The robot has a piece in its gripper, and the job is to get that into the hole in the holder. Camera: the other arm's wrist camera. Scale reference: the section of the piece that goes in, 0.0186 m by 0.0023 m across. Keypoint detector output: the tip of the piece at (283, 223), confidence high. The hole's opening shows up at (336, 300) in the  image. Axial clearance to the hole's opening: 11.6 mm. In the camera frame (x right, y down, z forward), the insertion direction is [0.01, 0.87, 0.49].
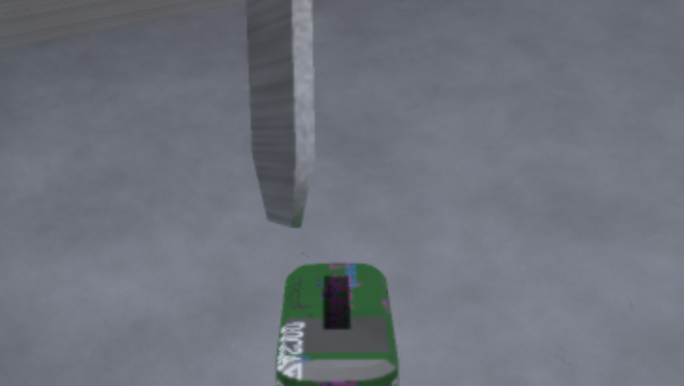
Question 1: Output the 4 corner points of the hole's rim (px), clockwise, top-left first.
(323, 275), (348, 275), (351, 329), (322, 329)

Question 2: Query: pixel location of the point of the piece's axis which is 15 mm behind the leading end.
(279, 95)

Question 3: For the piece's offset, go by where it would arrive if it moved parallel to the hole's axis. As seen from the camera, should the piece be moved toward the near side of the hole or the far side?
far

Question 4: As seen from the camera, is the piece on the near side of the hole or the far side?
near

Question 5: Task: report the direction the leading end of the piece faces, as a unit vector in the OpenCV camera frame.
[0.01, 0.95, 0.31]

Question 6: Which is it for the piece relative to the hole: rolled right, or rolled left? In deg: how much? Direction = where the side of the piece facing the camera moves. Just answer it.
20° right

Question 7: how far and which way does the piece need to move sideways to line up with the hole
7 mm right

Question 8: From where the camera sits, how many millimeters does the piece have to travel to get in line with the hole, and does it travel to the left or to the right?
7 mm, to the right

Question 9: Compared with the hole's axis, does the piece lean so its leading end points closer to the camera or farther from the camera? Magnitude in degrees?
11° closer

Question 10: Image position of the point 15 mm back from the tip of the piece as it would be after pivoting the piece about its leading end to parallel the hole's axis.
(278, 96)

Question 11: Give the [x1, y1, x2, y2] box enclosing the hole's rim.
[322, 275, 351, 329]

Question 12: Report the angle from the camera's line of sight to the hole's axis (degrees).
69

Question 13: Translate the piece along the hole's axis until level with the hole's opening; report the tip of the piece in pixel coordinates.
(287, 312)

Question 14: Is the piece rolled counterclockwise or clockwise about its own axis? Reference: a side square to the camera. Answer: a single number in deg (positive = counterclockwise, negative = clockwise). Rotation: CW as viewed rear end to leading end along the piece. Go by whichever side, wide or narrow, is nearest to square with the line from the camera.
+17
